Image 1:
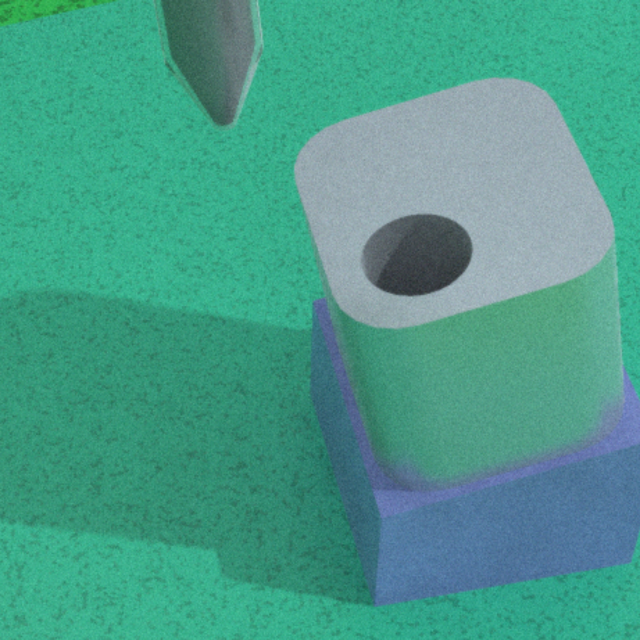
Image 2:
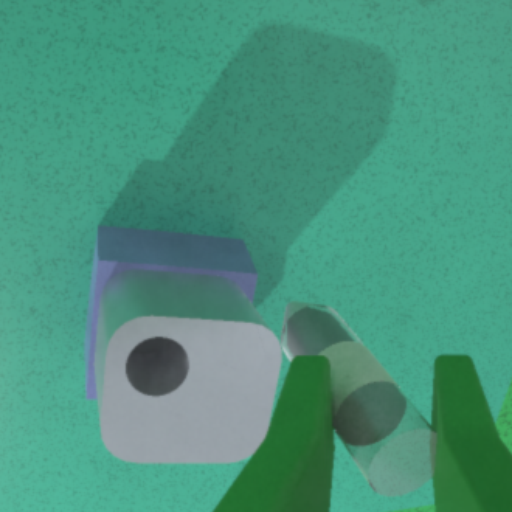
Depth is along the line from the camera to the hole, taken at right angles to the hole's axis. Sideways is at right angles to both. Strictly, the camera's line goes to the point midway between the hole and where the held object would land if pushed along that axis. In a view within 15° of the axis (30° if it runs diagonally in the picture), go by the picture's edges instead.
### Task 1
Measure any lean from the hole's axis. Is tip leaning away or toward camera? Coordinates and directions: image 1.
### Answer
toward

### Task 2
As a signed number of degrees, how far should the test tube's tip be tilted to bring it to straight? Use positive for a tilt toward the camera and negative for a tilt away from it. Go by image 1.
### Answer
-4°

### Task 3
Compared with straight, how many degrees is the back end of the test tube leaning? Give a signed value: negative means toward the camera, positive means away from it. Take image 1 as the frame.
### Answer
+4°

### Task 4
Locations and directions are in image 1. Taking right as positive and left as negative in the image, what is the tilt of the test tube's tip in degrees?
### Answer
-6°

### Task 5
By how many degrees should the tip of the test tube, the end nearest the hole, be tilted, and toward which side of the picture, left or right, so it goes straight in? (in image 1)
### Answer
6° to the right

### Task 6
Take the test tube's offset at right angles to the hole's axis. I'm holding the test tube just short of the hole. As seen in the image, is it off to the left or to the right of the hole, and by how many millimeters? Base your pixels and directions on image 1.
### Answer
To the left, 23.4 mm

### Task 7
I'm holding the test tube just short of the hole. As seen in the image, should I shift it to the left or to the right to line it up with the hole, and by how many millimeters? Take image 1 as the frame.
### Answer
To the right, 23.4 mm

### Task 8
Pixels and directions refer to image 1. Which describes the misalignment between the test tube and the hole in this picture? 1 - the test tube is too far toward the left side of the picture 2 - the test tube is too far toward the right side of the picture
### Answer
1

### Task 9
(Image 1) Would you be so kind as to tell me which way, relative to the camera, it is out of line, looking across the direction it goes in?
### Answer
Away from the camera

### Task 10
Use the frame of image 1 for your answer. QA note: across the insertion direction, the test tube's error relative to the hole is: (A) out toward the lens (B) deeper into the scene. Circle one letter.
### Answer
B

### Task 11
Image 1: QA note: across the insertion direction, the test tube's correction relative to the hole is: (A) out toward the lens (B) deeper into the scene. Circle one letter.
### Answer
A
